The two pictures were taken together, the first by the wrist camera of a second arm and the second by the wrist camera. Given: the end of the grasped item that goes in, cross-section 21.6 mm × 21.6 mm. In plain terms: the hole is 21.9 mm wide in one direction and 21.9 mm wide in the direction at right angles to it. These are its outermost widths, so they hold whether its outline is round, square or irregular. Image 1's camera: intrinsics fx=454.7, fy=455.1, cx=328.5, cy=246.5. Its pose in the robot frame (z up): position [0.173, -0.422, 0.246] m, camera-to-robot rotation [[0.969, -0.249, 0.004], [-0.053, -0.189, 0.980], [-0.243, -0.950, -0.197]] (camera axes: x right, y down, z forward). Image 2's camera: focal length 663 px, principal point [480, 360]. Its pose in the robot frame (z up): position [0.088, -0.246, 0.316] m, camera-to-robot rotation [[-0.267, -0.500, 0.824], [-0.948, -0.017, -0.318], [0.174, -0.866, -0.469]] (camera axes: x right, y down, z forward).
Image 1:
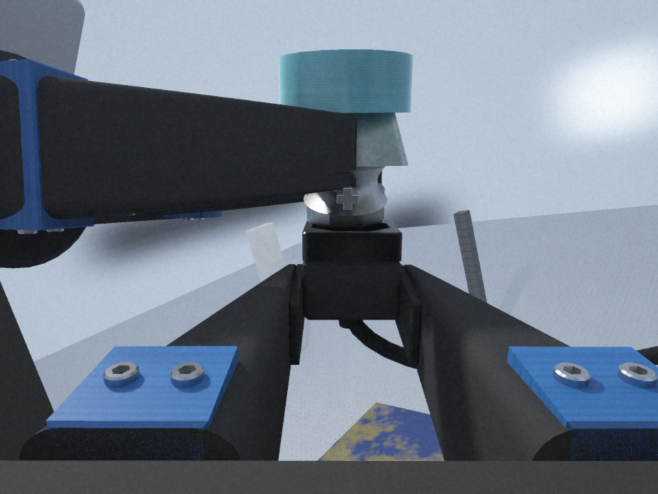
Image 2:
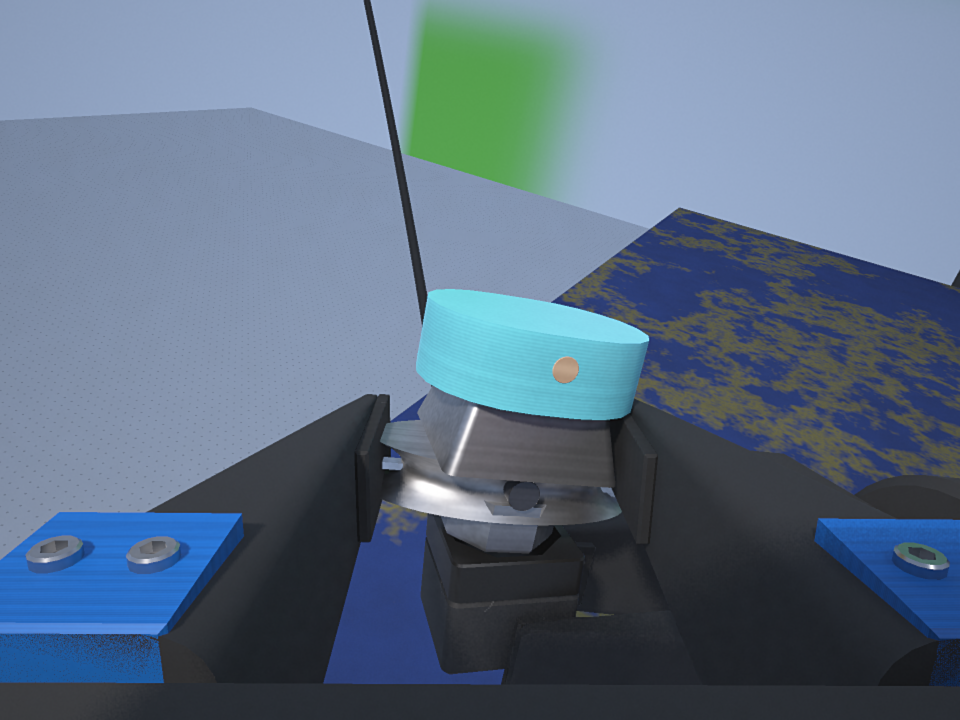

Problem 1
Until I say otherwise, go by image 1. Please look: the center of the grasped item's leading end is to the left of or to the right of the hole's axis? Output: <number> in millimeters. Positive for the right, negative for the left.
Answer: -1

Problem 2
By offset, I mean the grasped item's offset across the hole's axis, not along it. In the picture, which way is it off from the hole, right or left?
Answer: left

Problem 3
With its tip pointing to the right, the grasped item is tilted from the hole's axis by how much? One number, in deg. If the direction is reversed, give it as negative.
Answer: 0

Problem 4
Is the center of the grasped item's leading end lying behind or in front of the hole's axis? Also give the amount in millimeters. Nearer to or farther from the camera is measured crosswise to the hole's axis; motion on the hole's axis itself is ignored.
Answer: behind, 3 mm

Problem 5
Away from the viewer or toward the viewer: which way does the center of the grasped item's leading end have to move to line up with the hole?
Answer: toward

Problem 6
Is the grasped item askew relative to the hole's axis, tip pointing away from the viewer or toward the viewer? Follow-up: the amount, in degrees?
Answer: away, 5°

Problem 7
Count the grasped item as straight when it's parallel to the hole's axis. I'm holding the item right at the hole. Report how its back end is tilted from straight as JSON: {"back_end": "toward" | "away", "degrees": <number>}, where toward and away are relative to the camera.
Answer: {"back_end": "toward", "degrees": 5}

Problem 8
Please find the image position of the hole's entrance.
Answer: [350, 225]

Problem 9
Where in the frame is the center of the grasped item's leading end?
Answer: [345, 219]

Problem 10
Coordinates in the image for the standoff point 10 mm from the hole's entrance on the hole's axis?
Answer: [350, 190]

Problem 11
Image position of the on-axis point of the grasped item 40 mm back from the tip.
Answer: [345, 72]

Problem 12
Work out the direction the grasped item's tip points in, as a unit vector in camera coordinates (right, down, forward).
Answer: [0.01, 0.96, 0.28]

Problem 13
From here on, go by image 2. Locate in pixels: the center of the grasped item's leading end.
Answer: [492, 524]

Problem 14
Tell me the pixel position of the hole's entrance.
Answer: [502, 526]

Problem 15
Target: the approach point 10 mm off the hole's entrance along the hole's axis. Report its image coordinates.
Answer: [508, 481]

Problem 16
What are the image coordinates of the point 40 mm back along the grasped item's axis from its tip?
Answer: [535, 329]

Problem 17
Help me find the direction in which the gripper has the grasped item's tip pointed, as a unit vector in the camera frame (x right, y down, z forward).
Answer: [-0.19, 0.95, 0.24]

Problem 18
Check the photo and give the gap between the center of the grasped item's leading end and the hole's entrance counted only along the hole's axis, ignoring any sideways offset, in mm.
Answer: 1 mm

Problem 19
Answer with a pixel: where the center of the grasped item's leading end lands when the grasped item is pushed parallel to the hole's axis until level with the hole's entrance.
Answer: [492, 530]

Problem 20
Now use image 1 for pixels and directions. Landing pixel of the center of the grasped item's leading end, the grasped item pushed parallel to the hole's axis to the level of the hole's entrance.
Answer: [345, 224]

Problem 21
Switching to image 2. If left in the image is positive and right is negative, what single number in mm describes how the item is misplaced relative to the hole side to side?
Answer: +2 mm
